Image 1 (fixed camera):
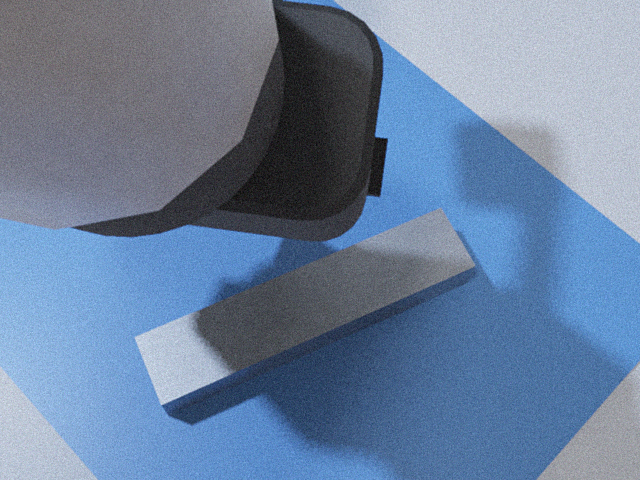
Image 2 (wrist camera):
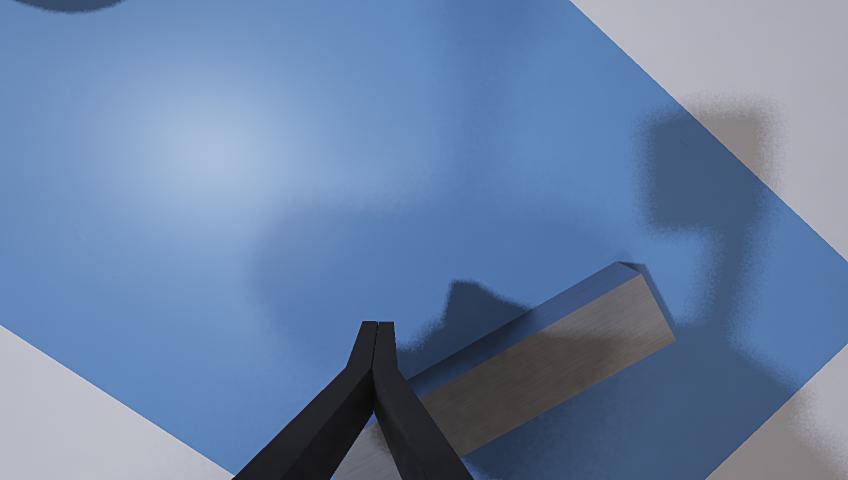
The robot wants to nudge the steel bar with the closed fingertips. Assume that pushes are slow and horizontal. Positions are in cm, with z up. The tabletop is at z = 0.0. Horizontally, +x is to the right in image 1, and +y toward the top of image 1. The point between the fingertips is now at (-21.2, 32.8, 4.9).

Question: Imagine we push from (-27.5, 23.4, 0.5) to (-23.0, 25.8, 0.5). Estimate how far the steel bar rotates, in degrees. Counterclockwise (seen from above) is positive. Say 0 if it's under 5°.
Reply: 0
